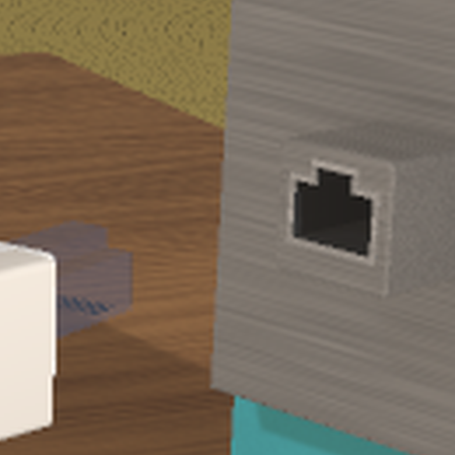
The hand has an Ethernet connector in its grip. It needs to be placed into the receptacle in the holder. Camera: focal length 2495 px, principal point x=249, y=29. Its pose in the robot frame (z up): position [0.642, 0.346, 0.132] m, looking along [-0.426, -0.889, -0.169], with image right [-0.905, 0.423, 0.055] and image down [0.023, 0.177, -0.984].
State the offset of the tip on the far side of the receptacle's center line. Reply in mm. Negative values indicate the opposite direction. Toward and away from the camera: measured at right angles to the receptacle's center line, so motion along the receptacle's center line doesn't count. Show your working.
Tip at x=90, y=271, receptacle at x=332, y=218
Gap along the axis ≈ 38.7 mm
Pushed straight in, it lands at x=314, y=220
Its miss has a component of 17.8 px further from the camera
Scale that way ≈ 6.17 px/mm
Offset = 17.8 / 6.17 = 2.9 mm
Answer: 2.9

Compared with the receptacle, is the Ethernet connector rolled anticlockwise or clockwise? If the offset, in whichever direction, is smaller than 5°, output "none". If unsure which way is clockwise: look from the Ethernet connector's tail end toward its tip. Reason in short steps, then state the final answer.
Across its tip, its midline runs from x=90, y=233 to x=90, y=309
Matched to the receptacle, that would run from x=90, y=233 to x=89, y=309
So it's rolled about 1° anticlockwise
Answer: none

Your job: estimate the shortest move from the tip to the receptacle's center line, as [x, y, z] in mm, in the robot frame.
[-1.1, 2.6, 0.8]

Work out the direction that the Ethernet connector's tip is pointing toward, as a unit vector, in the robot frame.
[-0.86, -0.50, 0.04]

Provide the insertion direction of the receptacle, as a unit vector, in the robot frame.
[-0.92, -0.40, 0.00]
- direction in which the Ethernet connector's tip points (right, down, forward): [0.57, -0.15, 0.81]
